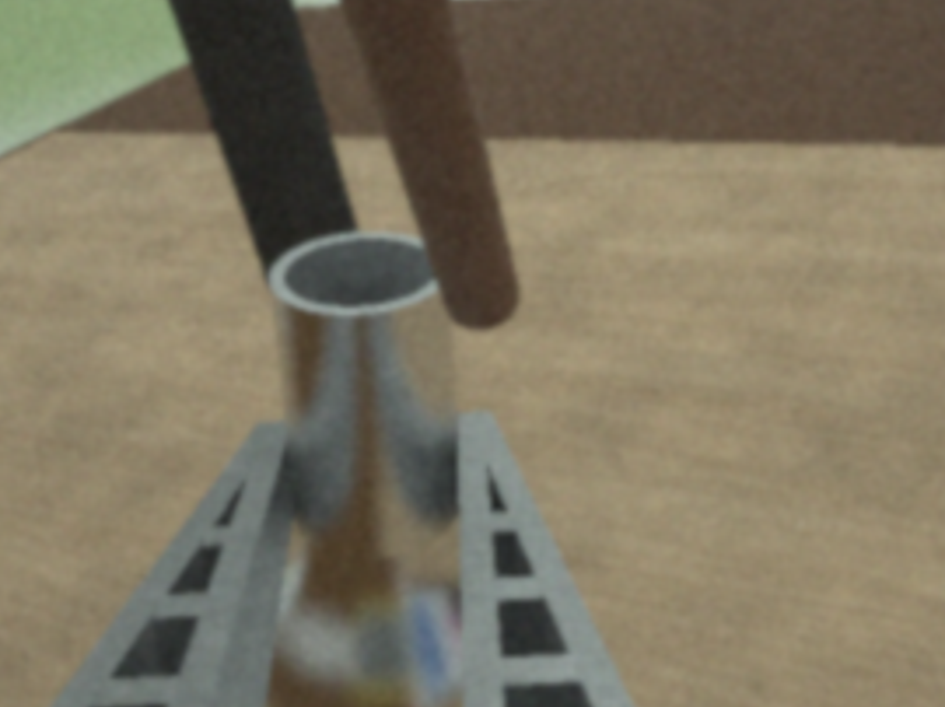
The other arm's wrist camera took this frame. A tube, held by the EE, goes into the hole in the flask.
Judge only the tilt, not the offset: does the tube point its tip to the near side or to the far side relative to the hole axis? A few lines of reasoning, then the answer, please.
If it were straight, the tube would be seen about 62° from end-on
It's seen about 29° from end-on
Its back end leans 62 - 29 = 33° to the near side, so its tip points to the far side
=> far side

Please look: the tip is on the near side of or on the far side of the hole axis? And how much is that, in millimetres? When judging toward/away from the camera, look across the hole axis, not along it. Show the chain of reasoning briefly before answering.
Tip at [481, 295], hole at [361, 270]
Gap along the axis ≈ 9.6 mm
Pushed straight in, it lands at [484, 389]
Its miss has a component of 124.6 px to the near side
Scale that way ≈ 4.86 px/mm
Offset = 124.6 / 4.86 = 25.6 mm
=> near side, 25.6 mm

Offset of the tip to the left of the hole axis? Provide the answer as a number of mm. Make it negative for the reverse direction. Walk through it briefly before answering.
Tip at [481, 295], hole at [361, 270]
Gap along the axis ≈ 9.6 mm
Pushed straight in, it lands at [484, 389]
Its miss has a component of 116.2 px right
Scale that way ≈ 10.03 px/mm
Offset = 116.2 / 10.03 = 11.6 mm
=> -11.6

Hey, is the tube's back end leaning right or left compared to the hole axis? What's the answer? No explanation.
left

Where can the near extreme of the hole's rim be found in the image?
[359, 307]

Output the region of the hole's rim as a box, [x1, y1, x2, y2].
[283, 238, 437, 307]

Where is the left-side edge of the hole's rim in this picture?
[283, 275]

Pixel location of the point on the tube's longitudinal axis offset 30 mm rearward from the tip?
[422, 88]

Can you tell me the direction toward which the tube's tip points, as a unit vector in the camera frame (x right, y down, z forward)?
[0.11, 0.53, 0.84]

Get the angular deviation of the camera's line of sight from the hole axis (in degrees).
64°
